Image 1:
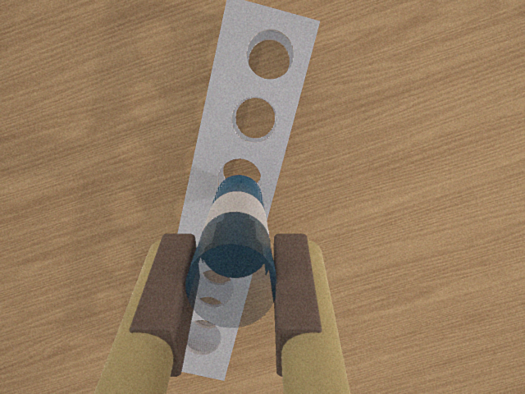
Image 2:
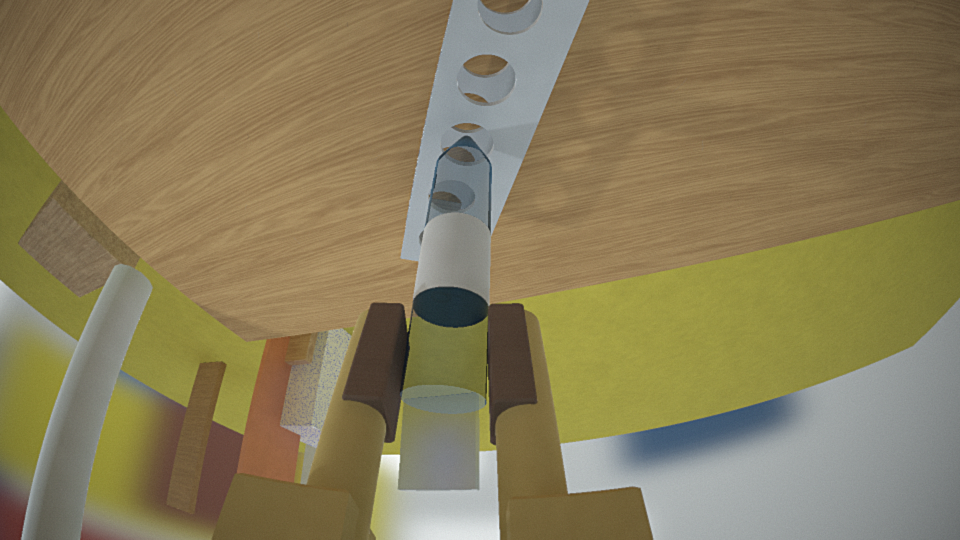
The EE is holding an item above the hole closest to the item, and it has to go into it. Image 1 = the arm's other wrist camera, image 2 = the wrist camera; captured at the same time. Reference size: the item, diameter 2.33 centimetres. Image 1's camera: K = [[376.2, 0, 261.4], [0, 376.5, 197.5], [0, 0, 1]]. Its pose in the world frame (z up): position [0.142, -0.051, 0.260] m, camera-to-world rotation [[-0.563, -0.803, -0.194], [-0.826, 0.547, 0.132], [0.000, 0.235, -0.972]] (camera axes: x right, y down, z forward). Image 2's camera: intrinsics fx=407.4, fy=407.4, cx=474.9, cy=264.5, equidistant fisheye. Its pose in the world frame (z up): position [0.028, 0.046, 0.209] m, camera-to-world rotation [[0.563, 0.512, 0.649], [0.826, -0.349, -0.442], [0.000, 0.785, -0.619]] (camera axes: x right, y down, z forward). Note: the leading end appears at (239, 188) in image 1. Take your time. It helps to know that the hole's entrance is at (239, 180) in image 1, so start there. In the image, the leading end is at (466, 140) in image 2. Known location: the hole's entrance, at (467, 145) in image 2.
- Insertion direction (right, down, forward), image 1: [0.00, -0.24, 0.97]
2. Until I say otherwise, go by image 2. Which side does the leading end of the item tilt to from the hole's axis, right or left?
Right
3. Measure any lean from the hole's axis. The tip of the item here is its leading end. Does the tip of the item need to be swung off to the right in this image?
No.
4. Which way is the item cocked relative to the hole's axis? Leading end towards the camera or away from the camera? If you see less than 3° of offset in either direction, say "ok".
ok
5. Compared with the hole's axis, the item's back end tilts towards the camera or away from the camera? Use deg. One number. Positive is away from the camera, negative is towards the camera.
0
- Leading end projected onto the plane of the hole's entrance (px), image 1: (239, 187)
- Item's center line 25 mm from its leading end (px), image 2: (463, 175)
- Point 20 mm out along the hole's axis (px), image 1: (237, 187)
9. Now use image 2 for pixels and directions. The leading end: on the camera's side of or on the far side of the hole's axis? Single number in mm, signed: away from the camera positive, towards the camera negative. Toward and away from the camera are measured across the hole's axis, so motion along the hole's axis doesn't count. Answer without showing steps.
-4.2
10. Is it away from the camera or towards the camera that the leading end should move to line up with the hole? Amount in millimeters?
4.2 mm away
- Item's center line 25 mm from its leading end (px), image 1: (238, 199)
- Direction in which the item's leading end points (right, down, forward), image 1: [-0.04, -0.24, 0.97]
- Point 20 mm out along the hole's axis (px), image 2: (466, 172)
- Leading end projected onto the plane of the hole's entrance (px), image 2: (466, 137)
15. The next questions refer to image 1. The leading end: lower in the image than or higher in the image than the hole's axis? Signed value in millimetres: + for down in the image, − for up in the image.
+4.2
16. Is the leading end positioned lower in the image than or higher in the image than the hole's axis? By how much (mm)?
4.2 mm lower
